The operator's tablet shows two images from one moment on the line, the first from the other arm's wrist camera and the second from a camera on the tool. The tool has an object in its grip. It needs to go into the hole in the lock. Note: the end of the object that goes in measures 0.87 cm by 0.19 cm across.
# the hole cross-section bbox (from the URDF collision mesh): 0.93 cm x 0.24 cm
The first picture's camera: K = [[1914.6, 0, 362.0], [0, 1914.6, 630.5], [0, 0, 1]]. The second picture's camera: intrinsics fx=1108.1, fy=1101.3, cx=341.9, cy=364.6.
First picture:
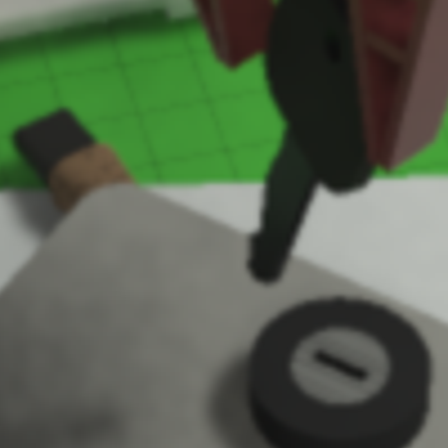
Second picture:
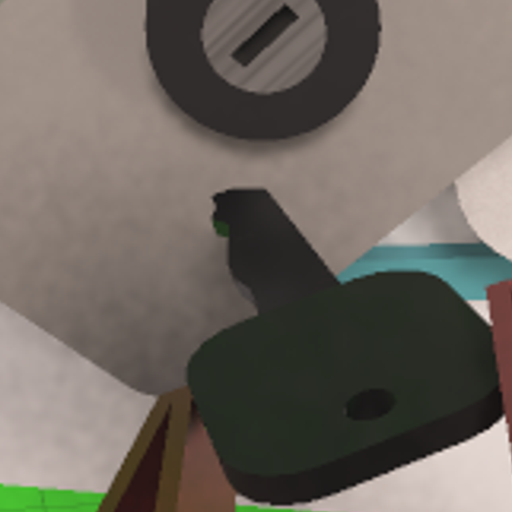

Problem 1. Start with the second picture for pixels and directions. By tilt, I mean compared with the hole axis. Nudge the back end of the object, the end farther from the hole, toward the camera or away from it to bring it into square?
Away from it

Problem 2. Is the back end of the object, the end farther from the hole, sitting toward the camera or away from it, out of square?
Toward the camera

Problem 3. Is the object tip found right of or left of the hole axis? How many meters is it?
Left, 0.007 m

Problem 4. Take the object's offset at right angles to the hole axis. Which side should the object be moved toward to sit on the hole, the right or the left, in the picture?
right

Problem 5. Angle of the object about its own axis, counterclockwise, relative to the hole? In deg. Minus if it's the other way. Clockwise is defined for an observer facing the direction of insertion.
-30

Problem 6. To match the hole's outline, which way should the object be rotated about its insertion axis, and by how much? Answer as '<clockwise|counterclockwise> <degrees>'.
counterclockwise 30

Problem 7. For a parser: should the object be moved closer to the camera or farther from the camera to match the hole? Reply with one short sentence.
It should be moved closer to the camera.

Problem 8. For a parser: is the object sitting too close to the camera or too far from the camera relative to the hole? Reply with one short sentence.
It is too far from the camera.

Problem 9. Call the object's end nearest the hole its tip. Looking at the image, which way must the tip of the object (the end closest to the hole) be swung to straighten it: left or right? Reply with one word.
right

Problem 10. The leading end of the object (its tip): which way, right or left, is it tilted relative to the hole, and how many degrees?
Left, 12°

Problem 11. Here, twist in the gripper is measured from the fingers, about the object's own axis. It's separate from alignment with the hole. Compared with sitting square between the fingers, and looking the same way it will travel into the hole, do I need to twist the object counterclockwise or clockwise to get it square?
counterclockwise

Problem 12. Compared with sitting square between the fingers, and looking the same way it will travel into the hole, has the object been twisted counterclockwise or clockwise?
clockwise

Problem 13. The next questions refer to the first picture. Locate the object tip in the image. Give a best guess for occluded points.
(255, 271)

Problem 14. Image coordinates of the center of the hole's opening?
(340, 365)

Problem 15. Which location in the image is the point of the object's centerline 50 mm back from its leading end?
(343, 41)

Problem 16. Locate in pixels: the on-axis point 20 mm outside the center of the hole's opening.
(343, 275)

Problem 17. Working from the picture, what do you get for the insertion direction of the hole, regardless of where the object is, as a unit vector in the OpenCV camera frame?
[-0.03, 0.53, 0.85]

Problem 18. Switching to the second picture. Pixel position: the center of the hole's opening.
(264, 36)

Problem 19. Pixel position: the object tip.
(224, 199)

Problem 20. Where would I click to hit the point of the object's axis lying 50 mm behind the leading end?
(375, 421)

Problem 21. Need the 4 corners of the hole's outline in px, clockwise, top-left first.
(229, 54), (285, 2), (299, 16), (244, 68)

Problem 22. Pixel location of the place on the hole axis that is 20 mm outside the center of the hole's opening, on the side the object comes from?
(276, 113)

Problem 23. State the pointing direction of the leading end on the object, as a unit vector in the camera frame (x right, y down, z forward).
[-0.32, -0.46, 0.83]

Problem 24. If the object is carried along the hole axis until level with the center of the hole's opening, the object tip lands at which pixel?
(219, 124)

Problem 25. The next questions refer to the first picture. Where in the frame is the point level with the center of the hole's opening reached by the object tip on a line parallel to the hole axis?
(257, 353)

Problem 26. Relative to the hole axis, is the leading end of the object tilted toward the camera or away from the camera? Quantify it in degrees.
Away, 8°

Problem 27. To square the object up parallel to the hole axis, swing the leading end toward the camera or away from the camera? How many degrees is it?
Toward, 8°
